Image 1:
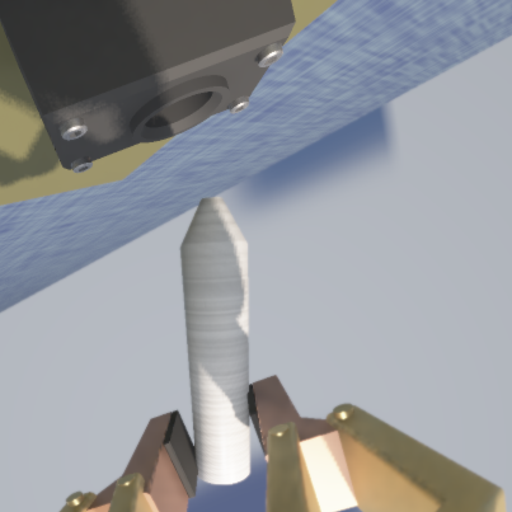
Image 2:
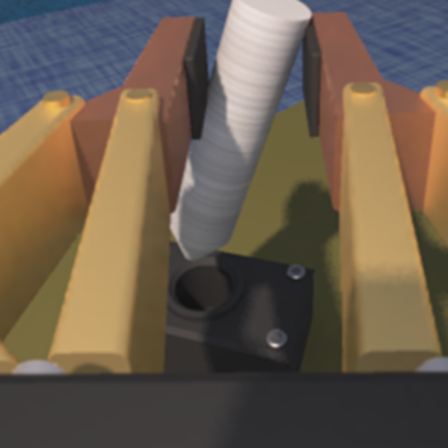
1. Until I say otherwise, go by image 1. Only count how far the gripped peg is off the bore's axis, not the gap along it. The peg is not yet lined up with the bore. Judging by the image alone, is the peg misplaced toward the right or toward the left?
Toward the right
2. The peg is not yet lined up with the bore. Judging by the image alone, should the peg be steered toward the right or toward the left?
Toward the left
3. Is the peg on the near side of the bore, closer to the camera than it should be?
Yes
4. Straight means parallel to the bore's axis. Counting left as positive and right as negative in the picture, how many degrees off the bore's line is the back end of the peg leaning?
18°
